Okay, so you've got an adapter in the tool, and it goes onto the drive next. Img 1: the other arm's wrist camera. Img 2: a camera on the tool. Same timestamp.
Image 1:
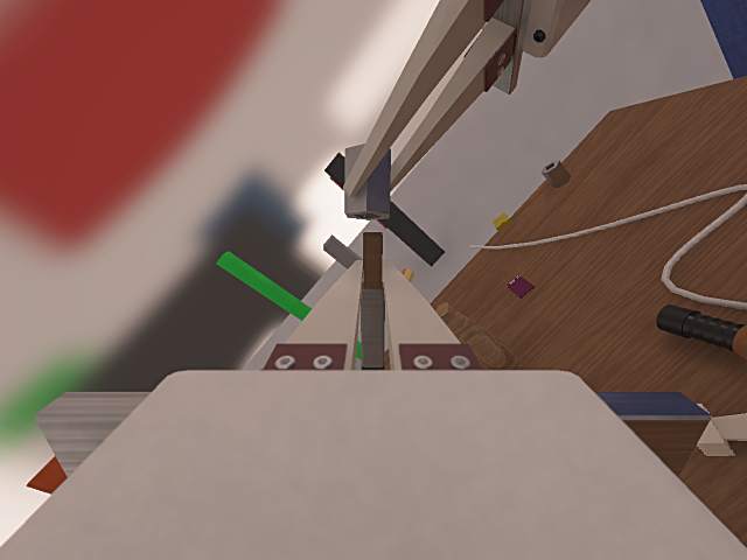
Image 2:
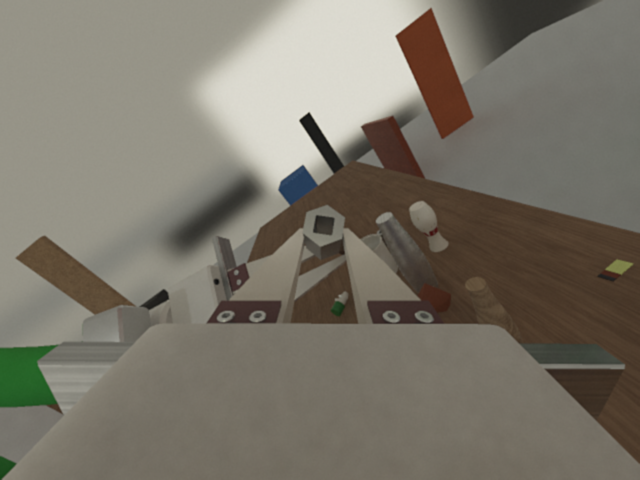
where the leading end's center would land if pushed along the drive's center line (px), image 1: (367, 237)
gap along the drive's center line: 9.9 mm
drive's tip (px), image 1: (372, 234)
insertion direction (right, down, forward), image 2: [0.33, 0.23, 0.92]
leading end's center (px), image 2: (323, 242)
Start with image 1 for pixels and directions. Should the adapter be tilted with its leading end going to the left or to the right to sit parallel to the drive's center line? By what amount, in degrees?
1 degree right
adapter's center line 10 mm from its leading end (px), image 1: (367, 194)
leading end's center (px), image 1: (367, 216)
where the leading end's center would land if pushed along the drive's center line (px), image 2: (328, 245)
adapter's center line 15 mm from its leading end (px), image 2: (323, 233)
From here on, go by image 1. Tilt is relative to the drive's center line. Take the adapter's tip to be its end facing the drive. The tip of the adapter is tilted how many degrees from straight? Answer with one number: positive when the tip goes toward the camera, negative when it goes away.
+19°
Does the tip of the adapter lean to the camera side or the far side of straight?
It leans to the camera side, by 19°.
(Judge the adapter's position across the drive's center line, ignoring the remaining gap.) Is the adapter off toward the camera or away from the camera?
toward the camera
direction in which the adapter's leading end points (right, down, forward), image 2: [0.02, 0.35, 0.94]
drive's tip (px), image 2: (340, 243)
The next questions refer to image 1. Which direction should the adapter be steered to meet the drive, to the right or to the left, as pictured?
It should be steered to the right.
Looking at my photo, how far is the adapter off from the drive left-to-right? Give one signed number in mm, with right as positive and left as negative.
-2.5 mm
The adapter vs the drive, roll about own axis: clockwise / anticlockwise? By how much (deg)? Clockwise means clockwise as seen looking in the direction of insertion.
31 degrees clockwise
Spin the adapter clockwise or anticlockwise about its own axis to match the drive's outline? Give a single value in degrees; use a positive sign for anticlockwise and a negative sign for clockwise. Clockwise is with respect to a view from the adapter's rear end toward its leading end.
31
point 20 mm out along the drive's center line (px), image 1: (372, 191)
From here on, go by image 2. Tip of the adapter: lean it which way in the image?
Right
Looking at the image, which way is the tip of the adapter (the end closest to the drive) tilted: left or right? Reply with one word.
left
